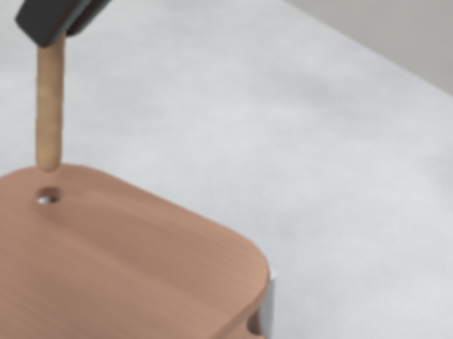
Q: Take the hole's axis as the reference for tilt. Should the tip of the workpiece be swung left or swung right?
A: It should be swung right.
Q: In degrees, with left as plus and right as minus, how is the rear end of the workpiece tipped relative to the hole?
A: -5°
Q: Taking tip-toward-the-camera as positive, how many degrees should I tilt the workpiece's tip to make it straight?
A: -10 degrees
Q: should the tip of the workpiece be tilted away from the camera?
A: yes
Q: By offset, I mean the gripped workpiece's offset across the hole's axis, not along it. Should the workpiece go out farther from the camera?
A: No
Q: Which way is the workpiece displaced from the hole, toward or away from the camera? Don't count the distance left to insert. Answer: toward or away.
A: away
